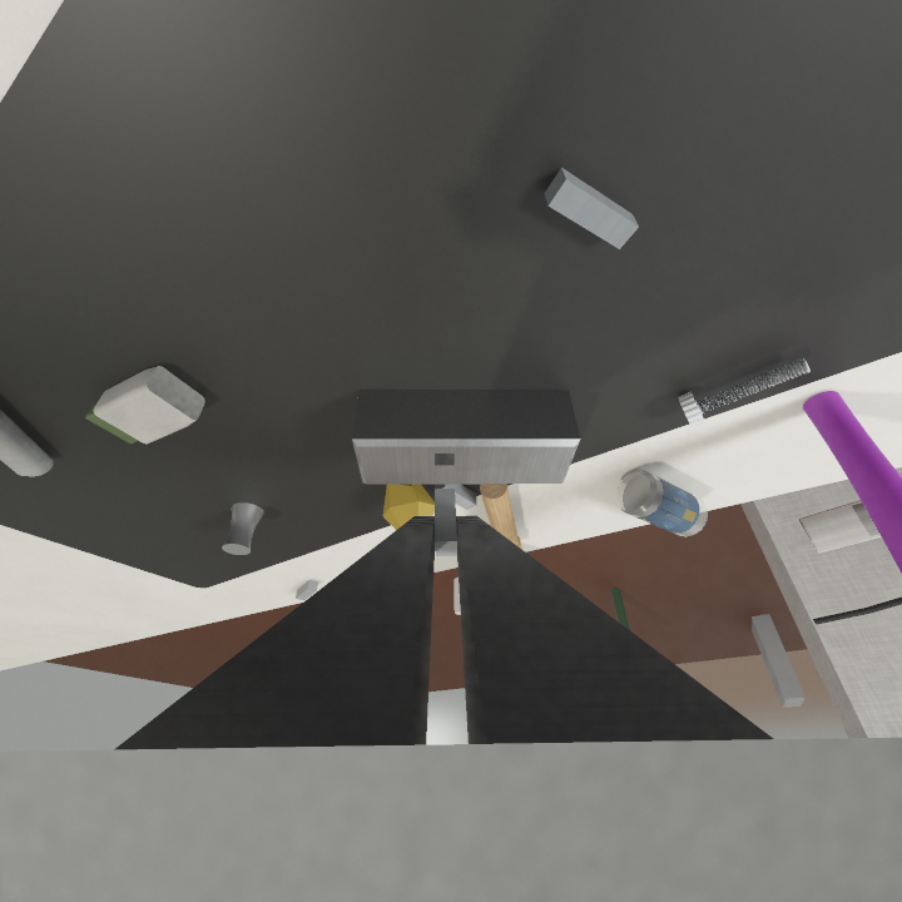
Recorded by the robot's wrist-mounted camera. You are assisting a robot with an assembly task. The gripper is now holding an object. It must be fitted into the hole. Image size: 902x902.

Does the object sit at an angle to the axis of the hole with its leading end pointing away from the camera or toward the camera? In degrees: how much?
Away, 16°
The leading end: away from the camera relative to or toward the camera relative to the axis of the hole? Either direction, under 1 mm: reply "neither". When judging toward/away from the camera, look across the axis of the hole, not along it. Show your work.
Leading end at (444, 496), hole at (444, 459)
Gap along the axis ≈ 13.9 mm
Pushed straight in, it lands at (444, 465)
Its miss has a component of 5.3 px away from the camera
Scale that way ≈ 1.53 px/mm
Offset = 5.3 / 1.53 = 3.5 mm
Answer: Away
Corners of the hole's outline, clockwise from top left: (434, 453), (454, 453), (454, 465), (434, 465)
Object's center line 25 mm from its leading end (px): (446, 548)
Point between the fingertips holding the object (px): (445, 527)
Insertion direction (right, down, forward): [-0.01, -0.80, 0.60]
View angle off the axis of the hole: 54°
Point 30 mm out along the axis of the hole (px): (444, 531)
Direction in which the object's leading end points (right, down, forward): [-0.02, -0.60, 0.80]
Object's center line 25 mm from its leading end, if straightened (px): (445, 560)
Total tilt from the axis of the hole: 16°
